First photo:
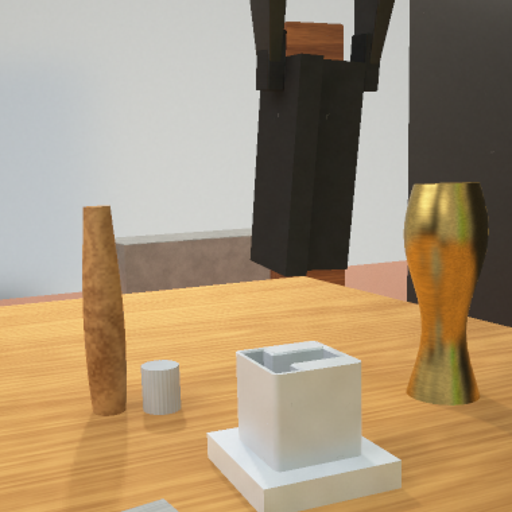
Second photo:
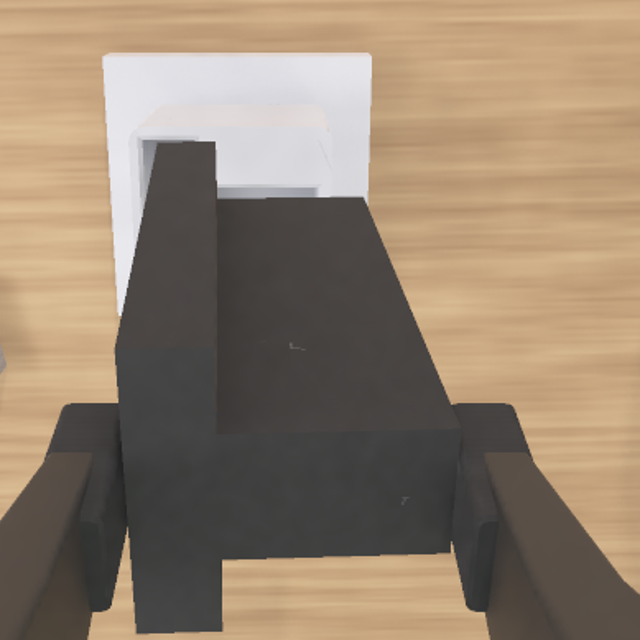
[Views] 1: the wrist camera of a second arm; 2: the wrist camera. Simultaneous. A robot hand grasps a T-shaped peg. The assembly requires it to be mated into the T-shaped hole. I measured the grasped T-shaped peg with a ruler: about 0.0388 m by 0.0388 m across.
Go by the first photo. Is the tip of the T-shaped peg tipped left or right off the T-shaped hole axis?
left
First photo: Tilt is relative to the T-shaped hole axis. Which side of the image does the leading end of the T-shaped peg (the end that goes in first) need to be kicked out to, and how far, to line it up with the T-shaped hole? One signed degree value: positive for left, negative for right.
-5°
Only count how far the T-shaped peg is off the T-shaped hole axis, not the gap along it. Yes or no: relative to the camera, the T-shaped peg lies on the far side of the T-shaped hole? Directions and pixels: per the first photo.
Yes
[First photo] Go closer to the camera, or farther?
Closer.
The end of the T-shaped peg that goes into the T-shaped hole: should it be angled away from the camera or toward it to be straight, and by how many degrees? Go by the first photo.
Toward the camera, 3°
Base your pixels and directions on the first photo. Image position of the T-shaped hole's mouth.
[296, 356]
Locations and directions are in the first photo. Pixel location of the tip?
[303, 266]
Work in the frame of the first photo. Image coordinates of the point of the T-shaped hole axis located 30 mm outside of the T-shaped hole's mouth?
[295, 295]
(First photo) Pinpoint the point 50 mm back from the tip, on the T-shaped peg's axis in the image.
[311, 162]
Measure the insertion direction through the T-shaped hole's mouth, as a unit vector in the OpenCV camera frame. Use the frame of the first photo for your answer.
[0.04, 0.99, 0.15]
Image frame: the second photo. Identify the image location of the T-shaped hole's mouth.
[231, 228]
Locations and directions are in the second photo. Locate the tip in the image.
[262, 241]
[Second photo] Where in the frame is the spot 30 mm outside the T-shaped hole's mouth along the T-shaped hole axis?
[225, 259]
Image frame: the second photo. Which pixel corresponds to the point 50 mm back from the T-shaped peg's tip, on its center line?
[274, 343]
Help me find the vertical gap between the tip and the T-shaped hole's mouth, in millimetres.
42 mm
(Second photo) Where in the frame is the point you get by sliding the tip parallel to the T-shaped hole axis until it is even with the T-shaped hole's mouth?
[266, 199]
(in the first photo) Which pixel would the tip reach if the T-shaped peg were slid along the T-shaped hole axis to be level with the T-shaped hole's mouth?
[304, 351]
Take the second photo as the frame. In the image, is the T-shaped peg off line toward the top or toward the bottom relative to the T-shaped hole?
Toward the top
